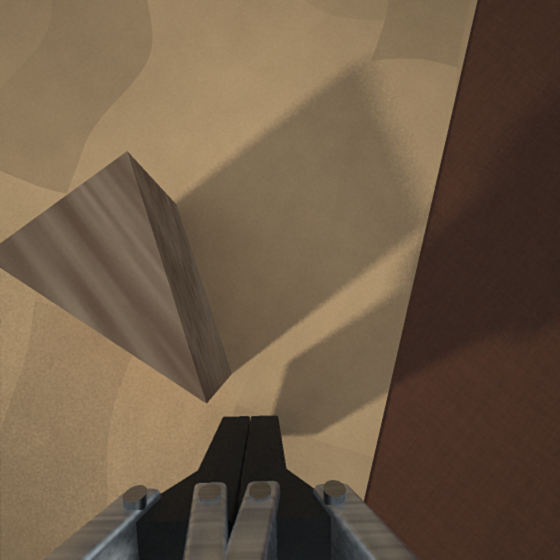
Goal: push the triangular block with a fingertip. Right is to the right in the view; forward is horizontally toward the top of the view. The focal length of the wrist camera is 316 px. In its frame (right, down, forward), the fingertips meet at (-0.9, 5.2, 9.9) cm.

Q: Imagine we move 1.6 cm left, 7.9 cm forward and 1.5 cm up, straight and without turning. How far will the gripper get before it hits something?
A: About 1.2 cm

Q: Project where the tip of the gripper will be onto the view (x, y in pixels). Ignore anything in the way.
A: (196, 181)

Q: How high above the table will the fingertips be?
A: 2.4 cm
